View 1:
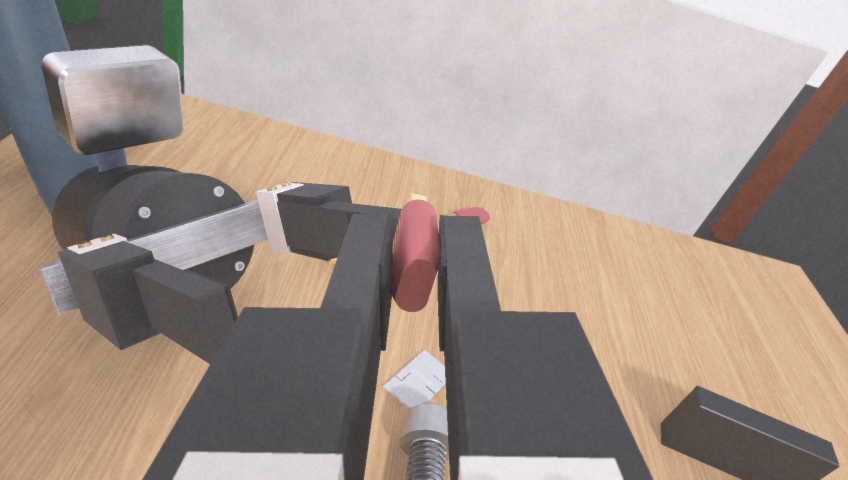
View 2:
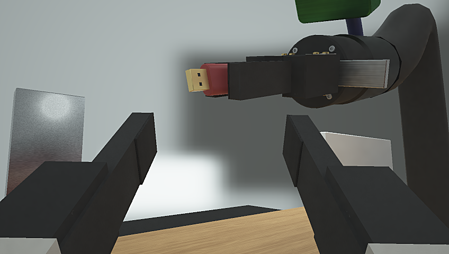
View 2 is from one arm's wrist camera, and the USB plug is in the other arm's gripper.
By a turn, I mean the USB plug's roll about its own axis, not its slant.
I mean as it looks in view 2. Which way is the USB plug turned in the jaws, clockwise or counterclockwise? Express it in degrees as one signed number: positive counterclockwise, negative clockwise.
14
